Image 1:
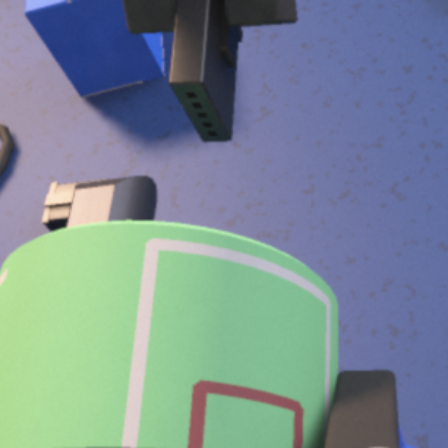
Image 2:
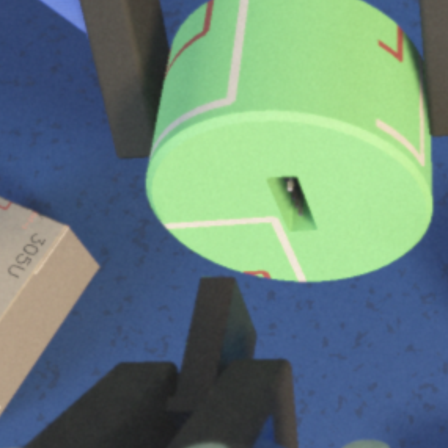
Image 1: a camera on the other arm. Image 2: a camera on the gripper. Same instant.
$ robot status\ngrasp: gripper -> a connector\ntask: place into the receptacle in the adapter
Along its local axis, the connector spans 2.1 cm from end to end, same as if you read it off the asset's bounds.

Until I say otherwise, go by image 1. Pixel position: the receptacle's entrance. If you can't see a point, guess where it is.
(170, 295)
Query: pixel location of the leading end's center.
(202, 115)
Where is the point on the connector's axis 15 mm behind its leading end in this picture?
(209, 30)
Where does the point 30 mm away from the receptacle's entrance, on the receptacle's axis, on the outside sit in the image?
(187, 131)
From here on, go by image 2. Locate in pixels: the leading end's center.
(230, 306)
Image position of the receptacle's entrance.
(292, 205)
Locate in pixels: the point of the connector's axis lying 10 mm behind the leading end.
(219, 365)
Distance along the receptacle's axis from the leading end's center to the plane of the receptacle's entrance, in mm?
25.1 mm
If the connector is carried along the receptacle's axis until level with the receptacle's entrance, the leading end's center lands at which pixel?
(246, 171)
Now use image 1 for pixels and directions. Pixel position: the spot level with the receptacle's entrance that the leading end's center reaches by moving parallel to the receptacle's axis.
(188, 263)
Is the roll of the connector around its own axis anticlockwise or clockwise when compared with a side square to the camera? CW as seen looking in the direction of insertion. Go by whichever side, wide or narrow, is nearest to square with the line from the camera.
clockwise
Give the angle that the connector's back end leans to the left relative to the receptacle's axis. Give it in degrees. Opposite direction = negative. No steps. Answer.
1
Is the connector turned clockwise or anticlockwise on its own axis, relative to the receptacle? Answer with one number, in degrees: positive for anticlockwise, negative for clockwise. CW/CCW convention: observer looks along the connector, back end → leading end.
-4
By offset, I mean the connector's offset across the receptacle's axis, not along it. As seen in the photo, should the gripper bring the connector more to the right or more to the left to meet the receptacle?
It should bring it more to the left.
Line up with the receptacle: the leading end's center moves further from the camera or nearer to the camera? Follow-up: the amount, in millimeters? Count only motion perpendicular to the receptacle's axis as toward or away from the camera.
11.1 mm further
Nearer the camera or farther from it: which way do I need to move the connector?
Farther from it.
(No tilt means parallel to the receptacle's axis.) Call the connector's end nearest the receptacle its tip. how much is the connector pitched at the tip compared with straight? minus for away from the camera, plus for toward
-6°
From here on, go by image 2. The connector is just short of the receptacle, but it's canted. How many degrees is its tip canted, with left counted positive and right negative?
-3°
